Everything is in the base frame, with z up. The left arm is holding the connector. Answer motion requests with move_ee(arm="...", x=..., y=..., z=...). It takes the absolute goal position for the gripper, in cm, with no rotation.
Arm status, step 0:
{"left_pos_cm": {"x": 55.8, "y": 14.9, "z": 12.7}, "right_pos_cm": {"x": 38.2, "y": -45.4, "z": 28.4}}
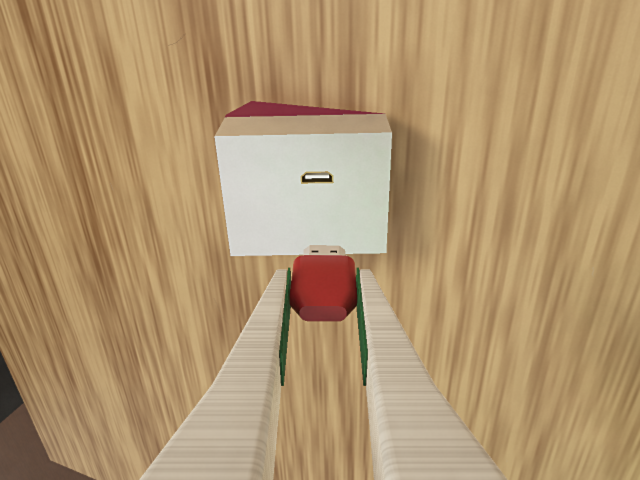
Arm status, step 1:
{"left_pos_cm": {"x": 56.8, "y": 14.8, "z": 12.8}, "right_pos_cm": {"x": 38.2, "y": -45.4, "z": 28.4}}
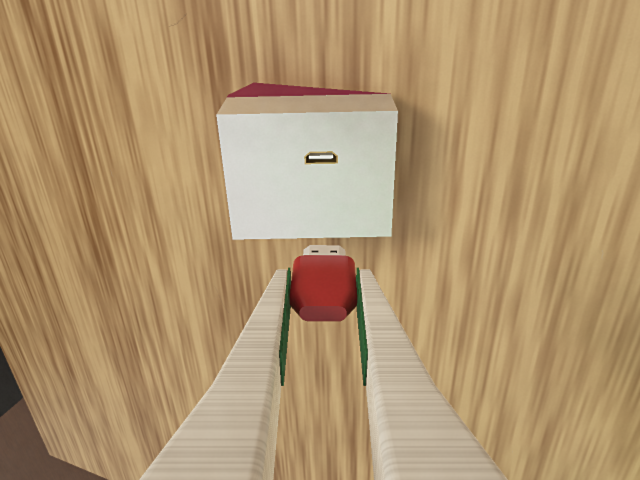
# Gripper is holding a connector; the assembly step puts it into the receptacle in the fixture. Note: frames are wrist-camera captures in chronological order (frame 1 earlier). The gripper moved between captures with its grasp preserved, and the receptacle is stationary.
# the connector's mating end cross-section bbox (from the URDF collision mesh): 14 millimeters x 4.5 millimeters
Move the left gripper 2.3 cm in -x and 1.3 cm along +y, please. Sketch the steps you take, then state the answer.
Now at {"x": 56.8, "y": 14.8, "z": 12.8}
Move by {"x": -2.3, "y": 1.3, "z": 0.0}
x: 56.8 - 2.3 = 54.5
y: 14.8 + 1.3 = 16.1
z: 12.8 + 0.0 = 12.8
Final answer: move_ee(arm="left", x=54.5, y=16.1, z=12.8)
